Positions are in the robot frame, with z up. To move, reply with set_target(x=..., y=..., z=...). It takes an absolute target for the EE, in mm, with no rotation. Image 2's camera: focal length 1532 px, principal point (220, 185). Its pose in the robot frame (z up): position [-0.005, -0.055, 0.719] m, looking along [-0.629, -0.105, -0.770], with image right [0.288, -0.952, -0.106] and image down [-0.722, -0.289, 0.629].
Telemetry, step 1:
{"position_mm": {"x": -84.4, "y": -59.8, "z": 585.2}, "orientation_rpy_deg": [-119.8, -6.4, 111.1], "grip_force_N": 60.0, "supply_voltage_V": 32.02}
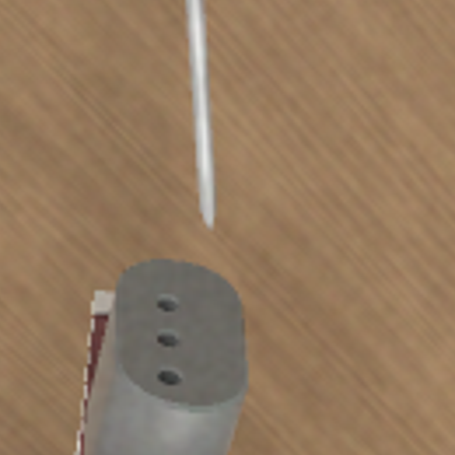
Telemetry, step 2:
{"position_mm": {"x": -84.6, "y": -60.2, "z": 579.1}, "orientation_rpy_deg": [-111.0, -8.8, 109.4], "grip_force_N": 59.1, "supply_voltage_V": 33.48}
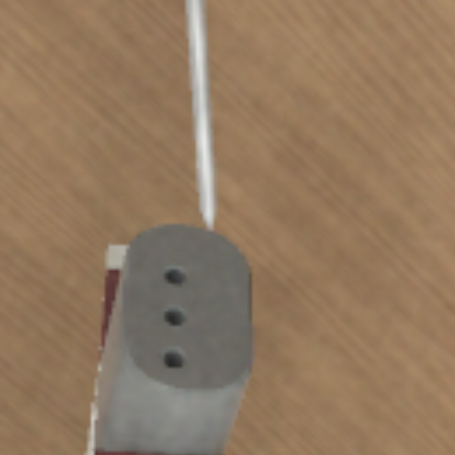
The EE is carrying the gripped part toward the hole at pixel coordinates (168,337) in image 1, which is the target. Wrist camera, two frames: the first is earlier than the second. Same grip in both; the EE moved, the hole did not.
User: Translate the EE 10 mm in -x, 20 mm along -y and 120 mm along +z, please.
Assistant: set_target(x=-94.6, y=-80.2, z=699.1)
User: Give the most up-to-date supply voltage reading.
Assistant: 33.48 V
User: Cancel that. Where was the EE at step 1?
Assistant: {"x": -84.4, "y": -59.8, "z": 585.2}
